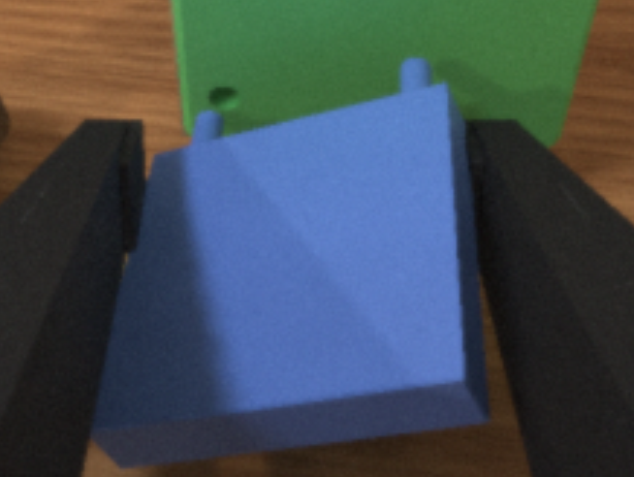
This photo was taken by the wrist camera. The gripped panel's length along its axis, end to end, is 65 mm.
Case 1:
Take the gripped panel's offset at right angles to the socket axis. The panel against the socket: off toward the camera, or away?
toward the camera

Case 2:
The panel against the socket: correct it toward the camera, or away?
away

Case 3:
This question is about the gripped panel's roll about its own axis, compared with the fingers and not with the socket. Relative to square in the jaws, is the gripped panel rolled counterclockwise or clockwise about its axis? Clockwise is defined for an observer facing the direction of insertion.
counterclockwise
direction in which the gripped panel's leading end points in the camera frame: [0.09, -0.62, 0.78]

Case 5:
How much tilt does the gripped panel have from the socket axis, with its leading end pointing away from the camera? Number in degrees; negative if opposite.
1.5
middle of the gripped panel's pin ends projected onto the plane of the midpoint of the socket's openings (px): (309, 79)
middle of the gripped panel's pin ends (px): (309, 93)

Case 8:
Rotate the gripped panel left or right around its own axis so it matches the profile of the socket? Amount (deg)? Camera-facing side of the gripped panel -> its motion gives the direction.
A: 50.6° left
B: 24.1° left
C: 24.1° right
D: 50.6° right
C

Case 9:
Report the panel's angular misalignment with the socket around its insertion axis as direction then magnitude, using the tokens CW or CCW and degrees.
CCW 24.1
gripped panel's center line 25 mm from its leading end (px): (299, 197)

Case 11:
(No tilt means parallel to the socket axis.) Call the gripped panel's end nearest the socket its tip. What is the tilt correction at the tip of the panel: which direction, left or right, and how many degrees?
Left, 3.5°
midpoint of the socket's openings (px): (331, 100)
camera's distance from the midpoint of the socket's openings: 19.0 cm
